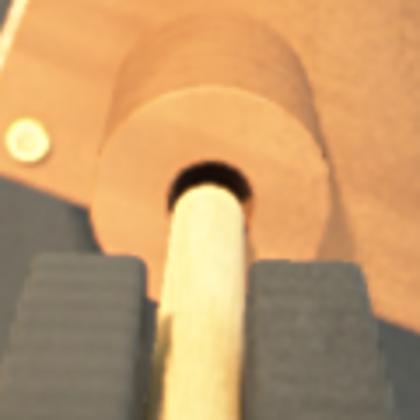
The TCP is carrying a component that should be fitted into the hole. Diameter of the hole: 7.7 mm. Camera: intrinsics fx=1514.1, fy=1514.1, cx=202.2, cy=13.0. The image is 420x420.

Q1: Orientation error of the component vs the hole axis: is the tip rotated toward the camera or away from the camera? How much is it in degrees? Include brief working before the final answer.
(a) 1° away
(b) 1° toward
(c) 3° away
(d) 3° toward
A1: If it were straight, the component would be seen about 21° from end-on
It's seen about 18° from end-on
Its back end leans 21 - 18 = 3° toward the camera, so its tip points away from the camera
Answer: c
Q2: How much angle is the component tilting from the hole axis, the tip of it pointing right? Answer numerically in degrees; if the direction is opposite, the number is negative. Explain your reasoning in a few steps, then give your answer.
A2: Tip at [208, 219]
30 mm back along its center line: [198, 353]
If it were straight, that would be at [205, 380]
The difference has a component of 7.2 px left
At about 14.66 px/mm, that's 7.2 / 14.66 = 0.5 mm
Its back end leans asin(0.5 / 30) = 1° that way, so its tip points right
Answer: 1
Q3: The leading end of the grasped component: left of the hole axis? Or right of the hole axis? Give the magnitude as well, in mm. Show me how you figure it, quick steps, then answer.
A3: Tip at [208, 219], hole at [211, 203]
Gap along the axis ≈ 1.7 mm
Pushed straight in, it lands at [208, 212]
Its miss has a component of 2.5 px left
Scale that way ≈ 11.29 px/mm
Offset = 2.5 / 11.29 = 0.2 mm
Answer: 0.2 mm left
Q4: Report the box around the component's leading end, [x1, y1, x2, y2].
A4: [179, 191, 236, 246]
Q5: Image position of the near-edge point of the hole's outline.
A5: [211, 162]
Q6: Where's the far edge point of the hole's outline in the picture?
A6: [210, 244]
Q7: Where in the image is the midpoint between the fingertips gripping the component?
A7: [194, 370]
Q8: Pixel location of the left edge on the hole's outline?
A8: [167, 203]
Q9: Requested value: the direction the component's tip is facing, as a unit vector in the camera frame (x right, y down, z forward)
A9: [0.03, -0.17, 0.99]
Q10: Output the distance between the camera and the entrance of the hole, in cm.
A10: 13.5 cm
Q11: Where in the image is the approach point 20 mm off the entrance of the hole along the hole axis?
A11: [209, 297]
